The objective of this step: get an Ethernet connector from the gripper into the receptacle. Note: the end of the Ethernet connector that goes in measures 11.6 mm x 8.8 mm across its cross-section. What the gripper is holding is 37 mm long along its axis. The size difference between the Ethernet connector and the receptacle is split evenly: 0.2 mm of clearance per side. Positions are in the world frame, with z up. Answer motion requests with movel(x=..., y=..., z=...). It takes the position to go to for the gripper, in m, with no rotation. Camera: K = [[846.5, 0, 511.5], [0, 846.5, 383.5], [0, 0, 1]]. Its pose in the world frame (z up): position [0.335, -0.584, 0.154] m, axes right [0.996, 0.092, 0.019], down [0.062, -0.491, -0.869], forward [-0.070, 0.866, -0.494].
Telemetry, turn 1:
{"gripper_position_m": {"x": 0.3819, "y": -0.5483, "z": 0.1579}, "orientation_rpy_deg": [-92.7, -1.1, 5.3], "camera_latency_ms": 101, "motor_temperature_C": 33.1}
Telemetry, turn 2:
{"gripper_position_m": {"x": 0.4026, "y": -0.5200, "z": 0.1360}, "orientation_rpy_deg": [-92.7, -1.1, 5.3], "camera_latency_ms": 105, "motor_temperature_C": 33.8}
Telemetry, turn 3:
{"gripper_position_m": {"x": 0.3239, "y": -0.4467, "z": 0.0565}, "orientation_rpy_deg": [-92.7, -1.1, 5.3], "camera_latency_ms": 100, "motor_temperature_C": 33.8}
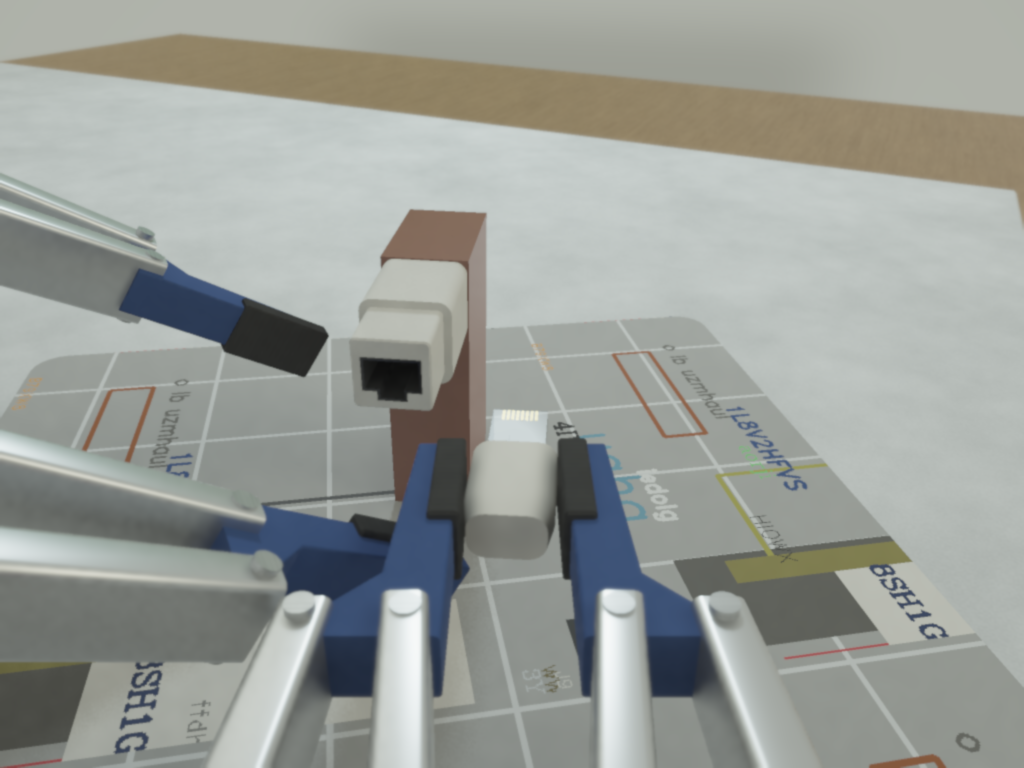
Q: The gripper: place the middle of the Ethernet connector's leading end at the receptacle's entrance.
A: movel(x=0.2958, y=-0.4464, z=0.0660)
